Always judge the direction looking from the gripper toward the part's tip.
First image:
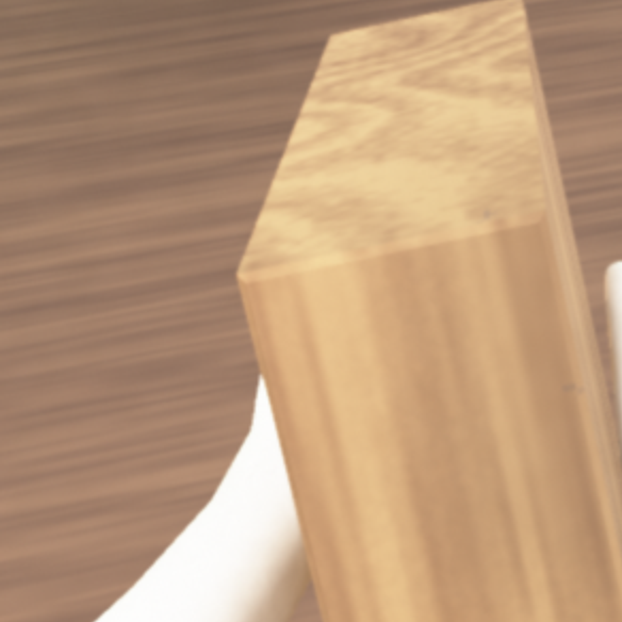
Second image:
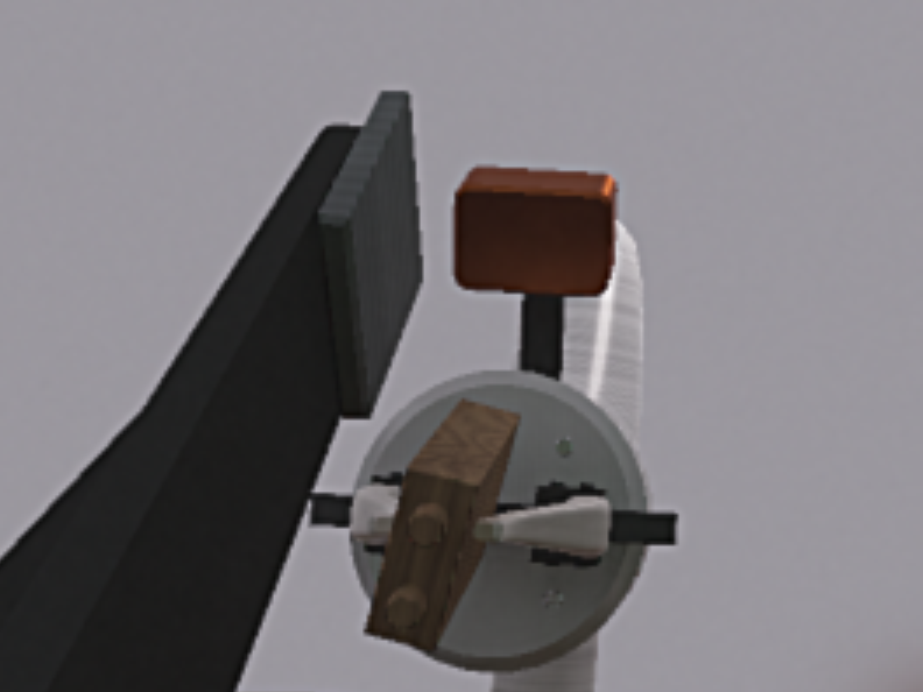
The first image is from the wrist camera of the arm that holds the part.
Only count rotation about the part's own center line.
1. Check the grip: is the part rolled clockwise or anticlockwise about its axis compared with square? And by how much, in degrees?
Anticlockwise, 12.2°

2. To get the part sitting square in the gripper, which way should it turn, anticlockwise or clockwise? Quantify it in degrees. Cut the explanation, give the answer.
Clockwise, 12.2°
